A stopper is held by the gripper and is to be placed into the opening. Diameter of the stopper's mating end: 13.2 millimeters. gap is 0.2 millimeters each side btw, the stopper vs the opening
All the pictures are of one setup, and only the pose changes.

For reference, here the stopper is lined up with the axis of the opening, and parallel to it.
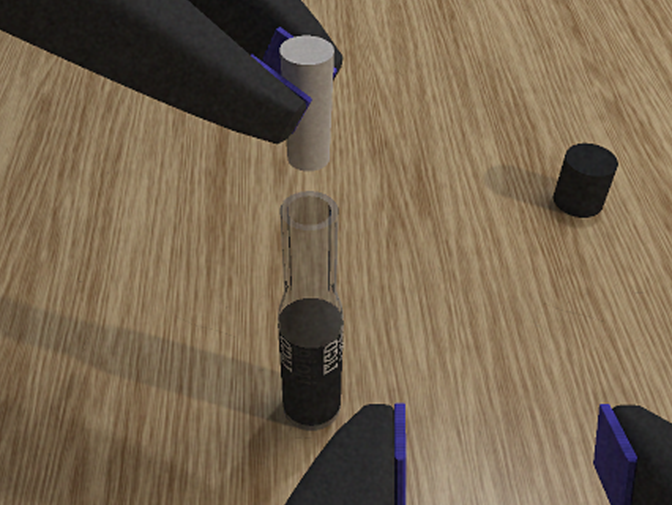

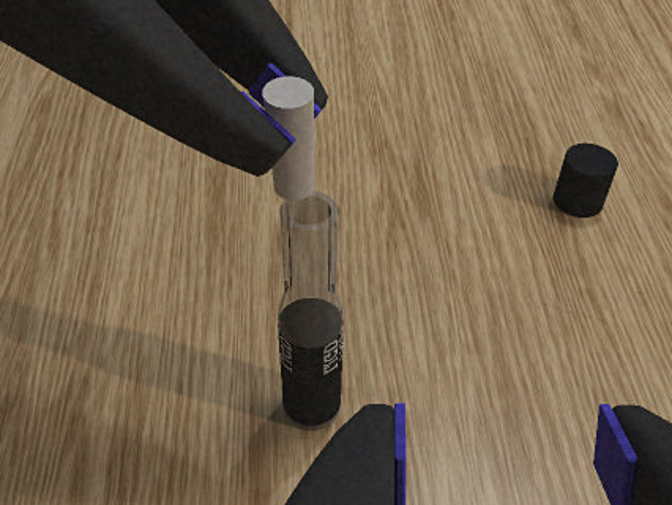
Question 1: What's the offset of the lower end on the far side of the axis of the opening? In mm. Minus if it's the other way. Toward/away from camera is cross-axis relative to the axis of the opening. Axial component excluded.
3.2

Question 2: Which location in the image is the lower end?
(294, 186)

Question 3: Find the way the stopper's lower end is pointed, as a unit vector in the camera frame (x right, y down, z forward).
[-0.04, 0.62, 0.78]

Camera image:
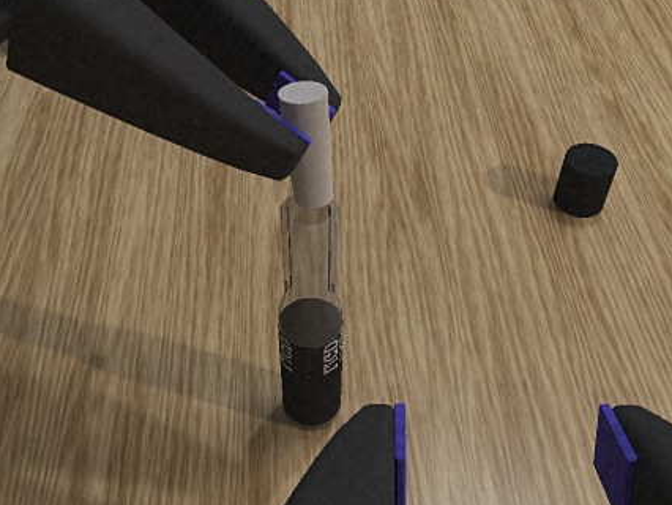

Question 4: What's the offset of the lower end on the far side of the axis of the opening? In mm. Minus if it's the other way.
2.0

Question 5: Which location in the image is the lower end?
(313, 197)

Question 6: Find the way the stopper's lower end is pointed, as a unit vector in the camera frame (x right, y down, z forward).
[0.04, 0.76, 0.65]

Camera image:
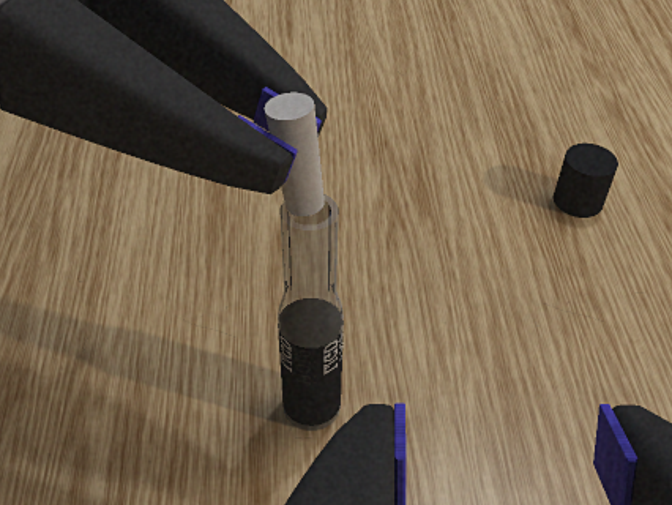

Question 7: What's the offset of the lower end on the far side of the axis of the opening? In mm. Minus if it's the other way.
1.8

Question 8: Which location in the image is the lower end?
(304, 203)

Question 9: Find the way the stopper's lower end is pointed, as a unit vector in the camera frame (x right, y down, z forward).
[0.06, 0.69, 0.72]

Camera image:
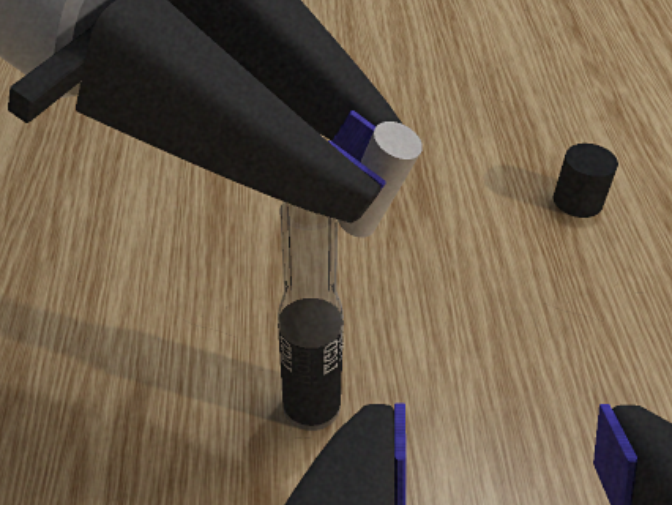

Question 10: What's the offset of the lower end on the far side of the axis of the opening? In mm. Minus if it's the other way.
-6.8

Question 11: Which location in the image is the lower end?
(356, 221)

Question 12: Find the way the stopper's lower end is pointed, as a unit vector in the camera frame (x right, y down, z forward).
[-0.34, 0.56, 0.76]

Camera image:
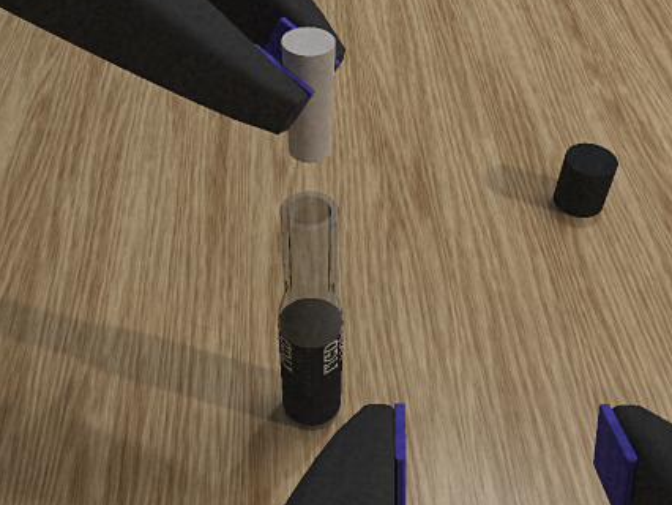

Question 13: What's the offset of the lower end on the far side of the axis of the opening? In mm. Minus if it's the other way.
2.3

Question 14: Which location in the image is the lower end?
(309, 149)

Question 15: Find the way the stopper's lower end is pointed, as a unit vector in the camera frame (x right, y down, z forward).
[-0.05, 0.66, 0.75]

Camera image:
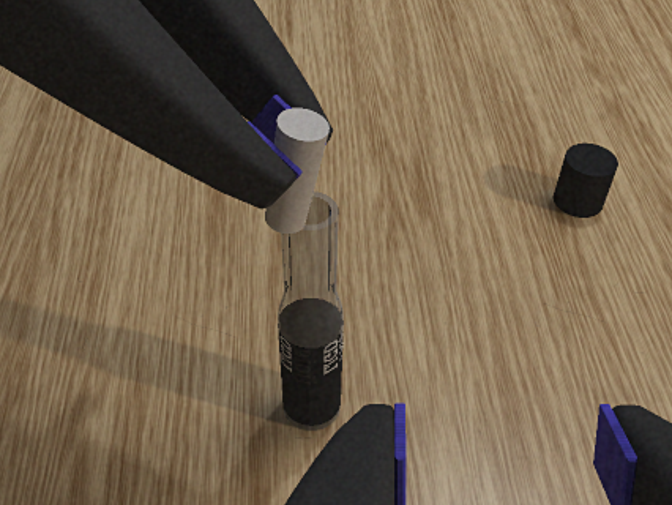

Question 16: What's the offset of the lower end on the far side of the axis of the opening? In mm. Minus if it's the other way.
-9.2

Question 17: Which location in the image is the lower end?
(285, 219)

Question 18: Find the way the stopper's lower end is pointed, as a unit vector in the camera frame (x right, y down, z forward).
[-0.22, 0.65, 0.73]

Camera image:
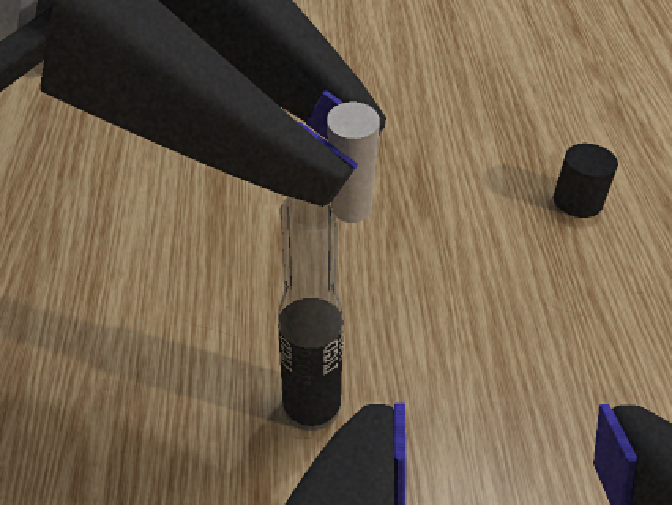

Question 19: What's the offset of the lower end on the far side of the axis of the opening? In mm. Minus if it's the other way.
-4.7

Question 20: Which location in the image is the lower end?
(351, 207)

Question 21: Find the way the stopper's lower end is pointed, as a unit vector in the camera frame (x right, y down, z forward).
[-0.04, 0.57, 0.82]
